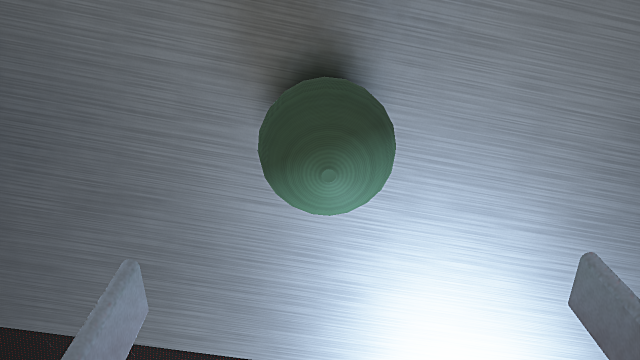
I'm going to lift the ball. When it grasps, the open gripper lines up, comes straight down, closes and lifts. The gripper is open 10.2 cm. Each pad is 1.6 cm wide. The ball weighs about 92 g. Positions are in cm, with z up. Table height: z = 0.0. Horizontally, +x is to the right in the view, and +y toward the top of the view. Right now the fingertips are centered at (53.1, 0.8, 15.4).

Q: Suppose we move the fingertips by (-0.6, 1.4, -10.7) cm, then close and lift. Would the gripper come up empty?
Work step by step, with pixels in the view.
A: Open fingertips: (208, 104) and (442, 101)
Their height above the table: 4.7 cm
Way in: clear.
The fingers overlap it by 1.4 cm from their tips.
They meet a corner or a slope.
That's too steep for friction to hold.
Answer: Yes

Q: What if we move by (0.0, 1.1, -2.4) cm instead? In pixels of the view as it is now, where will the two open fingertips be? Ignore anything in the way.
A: (167, 197) and (538, 192)

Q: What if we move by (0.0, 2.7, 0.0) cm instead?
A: (125, 184) and (601, 178)

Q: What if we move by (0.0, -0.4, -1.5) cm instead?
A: (166, 260) and (540, 254)

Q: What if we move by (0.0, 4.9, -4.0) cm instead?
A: (164, 46) and (540, 41)
